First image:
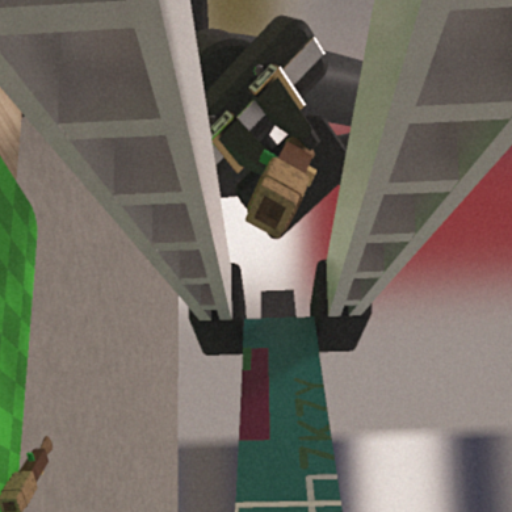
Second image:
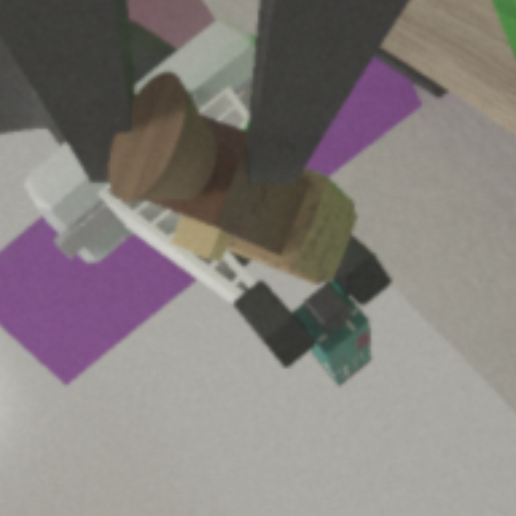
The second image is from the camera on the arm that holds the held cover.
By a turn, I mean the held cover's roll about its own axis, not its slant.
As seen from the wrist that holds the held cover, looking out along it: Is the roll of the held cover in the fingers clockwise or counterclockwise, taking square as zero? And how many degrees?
clockwise, 22.6°
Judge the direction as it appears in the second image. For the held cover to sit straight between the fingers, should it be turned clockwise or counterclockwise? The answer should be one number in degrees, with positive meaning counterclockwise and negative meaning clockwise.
22.6
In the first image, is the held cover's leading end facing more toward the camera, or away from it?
toward
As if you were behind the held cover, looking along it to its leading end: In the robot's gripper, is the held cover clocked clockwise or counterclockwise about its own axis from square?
clockwise
